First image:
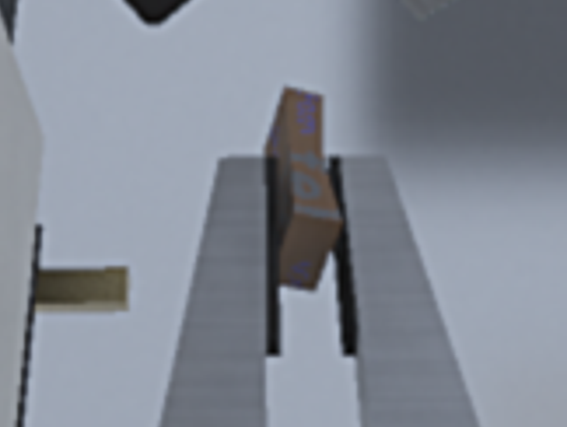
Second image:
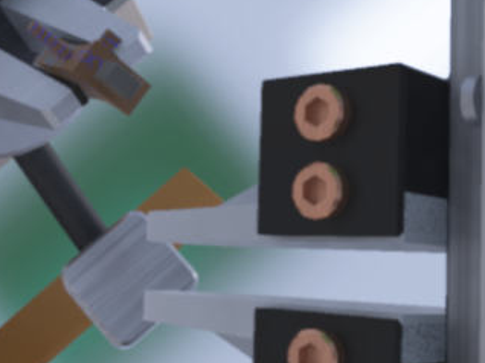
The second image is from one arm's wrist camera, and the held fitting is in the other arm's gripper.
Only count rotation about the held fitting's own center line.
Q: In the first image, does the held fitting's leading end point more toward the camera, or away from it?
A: Away
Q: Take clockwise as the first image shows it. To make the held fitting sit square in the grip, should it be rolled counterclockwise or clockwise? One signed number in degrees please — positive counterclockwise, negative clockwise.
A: 15
